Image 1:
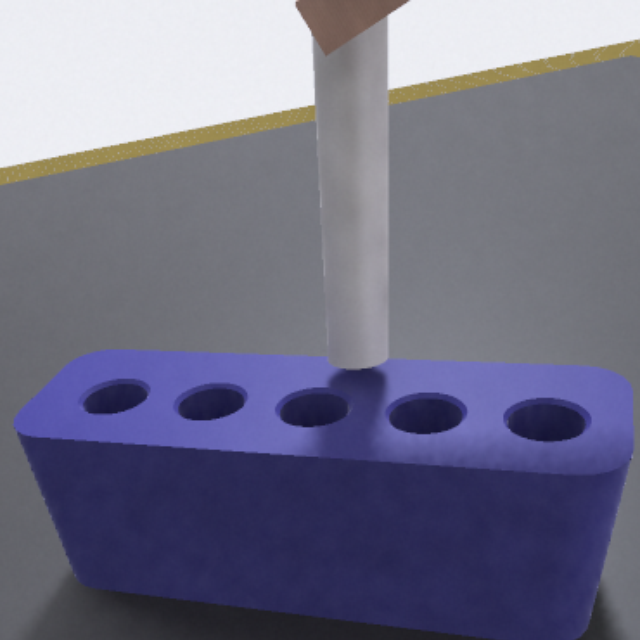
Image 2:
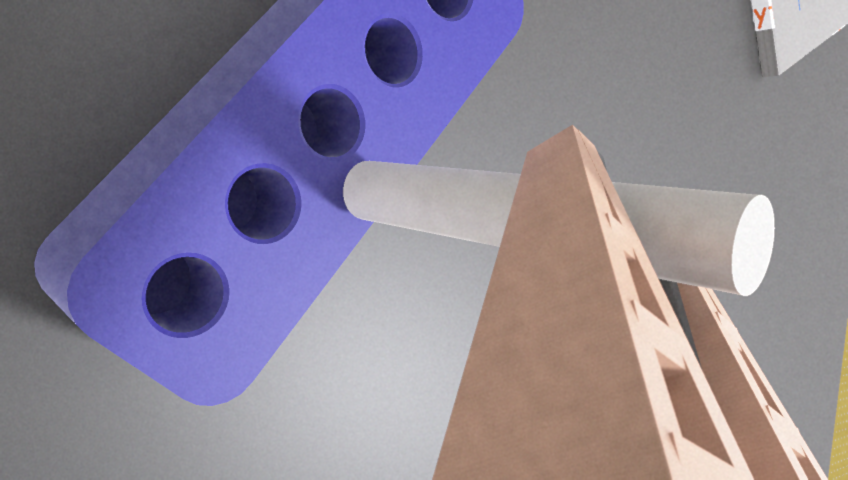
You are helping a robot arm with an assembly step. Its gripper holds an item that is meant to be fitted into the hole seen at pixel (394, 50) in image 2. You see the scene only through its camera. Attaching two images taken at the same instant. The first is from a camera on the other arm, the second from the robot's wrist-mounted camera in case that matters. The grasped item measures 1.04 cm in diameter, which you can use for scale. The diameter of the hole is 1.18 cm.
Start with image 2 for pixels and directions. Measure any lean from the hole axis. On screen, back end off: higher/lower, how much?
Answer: Lower, 4°
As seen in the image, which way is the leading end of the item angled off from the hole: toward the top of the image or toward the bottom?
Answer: top
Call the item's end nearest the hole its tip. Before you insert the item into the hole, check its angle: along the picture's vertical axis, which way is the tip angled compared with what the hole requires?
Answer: Up
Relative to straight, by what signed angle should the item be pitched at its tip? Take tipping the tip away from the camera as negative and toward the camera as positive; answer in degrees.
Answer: -4°
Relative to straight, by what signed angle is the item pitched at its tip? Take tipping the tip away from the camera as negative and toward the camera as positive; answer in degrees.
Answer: +4°
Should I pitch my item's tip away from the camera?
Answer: Yes.
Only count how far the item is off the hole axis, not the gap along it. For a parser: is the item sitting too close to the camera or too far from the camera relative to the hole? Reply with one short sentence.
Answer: It is too close to the camera.
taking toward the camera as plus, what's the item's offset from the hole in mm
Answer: +11.3 mm
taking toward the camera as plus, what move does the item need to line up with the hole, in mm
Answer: -11.3 mm
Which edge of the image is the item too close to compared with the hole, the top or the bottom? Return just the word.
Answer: bottom
